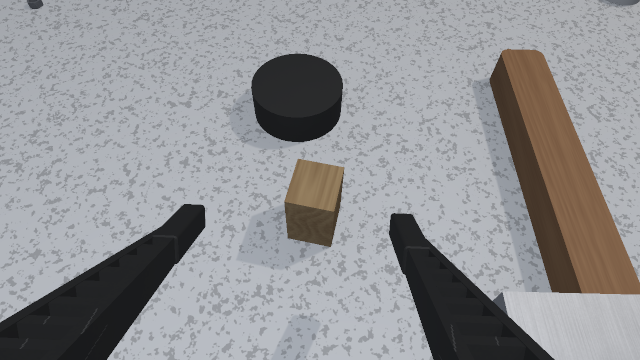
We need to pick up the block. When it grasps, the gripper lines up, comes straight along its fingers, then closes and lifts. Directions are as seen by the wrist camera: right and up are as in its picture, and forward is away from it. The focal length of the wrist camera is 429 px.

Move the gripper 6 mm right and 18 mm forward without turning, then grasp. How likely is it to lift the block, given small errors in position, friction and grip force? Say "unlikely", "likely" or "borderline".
unlikely

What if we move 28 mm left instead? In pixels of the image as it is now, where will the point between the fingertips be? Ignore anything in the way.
(228, 220)

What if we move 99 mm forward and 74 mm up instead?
(305, 88)

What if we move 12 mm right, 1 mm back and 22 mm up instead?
(326, 164)
